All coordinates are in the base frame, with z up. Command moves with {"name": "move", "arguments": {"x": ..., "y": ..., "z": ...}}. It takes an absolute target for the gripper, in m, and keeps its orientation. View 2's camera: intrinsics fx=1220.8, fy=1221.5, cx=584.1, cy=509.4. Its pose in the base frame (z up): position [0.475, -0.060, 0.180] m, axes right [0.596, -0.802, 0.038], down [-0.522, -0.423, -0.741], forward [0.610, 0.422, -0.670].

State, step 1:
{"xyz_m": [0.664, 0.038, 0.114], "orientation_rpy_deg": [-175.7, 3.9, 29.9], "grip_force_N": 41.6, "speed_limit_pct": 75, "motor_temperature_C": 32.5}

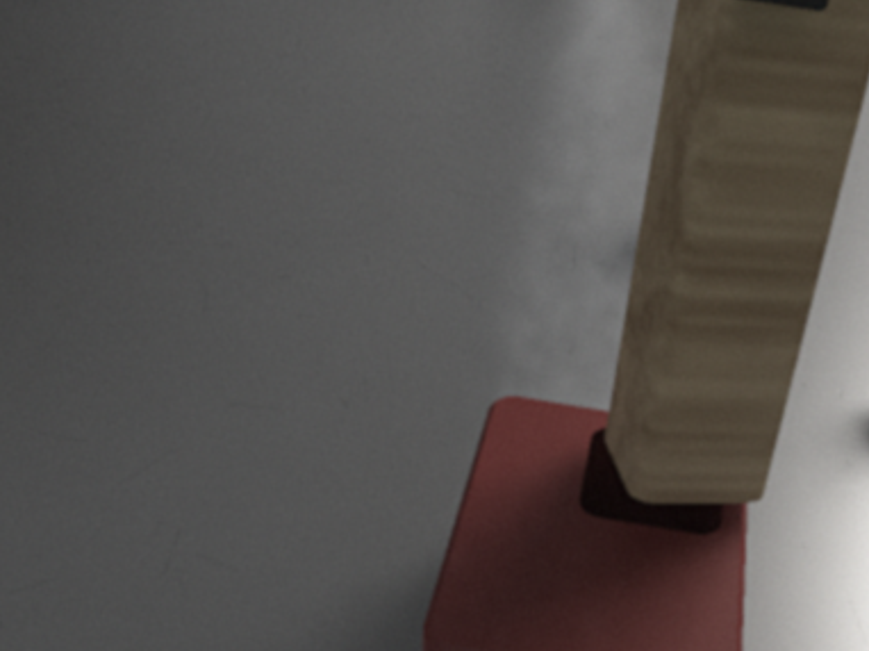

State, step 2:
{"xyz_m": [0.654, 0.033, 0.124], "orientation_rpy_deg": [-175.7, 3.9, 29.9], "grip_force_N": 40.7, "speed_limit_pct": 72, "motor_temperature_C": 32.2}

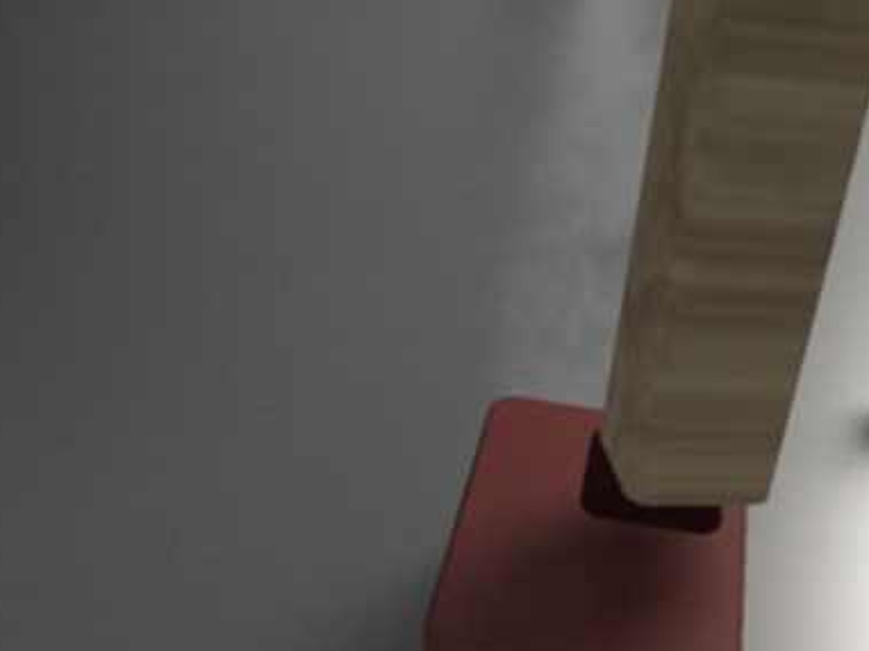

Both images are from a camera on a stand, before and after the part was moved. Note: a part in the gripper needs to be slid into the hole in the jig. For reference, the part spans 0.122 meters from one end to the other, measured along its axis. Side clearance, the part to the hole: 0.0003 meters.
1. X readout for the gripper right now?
0.654
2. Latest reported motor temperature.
32.2 C
